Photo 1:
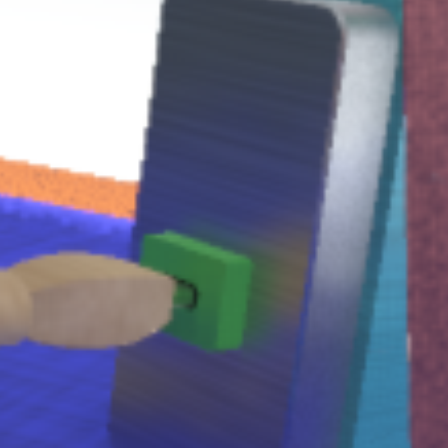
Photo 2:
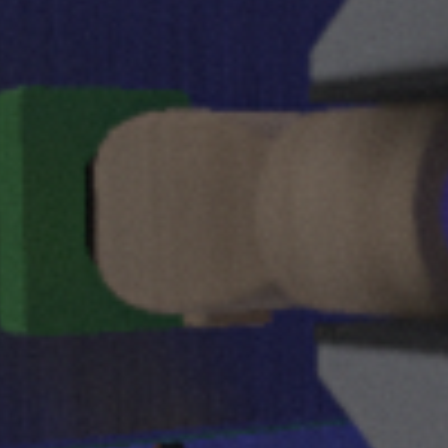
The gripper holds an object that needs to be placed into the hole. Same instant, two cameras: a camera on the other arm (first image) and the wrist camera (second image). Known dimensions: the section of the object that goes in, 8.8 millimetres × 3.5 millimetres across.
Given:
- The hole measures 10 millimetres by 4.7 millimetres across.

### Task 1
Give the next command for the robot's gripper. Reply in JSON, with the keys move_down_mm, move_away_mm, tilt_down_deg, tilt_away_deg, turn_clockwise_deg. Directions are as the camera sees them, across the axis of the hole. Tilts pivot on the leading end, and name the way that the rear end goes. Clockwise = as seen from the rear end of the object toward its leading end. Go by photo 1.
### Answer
{"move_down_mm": 0.0, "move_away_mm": -0.1, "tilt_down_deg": 0, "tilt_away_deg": 0, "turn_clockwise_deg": 0}

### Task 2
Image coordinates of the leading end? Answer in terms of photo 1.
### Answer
[177, 291]

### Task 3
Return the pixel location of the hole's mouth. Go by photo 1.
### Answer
[178, 291]

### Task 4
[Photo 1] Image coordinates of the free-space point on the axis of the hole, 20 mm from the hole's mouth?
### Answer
[88, 299]

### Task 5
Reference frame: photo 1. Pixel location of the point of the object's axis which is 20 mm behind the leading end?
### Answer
[87, 299]

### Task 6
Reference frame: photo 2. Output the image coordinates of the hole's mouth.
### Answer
[110, 210]

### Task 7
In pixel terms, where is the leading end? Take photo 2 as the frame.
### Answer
[112, 211]

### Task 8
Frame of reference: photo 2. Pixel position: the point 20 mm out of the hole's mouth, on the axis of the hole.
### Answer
[217, 208]

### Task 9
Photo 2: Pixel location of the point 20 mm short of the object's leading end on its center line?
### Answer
[219, 211]

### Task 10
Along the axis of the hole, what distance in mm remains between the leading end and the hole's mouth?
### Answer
0.2 mm

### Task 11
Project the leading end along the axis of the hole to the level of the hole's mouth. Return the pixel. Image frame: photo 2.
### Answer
[111, 211]

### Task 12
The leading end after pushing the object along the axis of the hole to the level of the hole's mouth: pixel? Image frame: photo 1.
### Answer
[177, 291]

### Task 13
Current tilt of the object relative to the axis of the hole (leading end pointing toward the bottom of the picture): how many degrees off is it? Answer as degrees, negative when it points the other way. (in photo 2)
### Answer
0
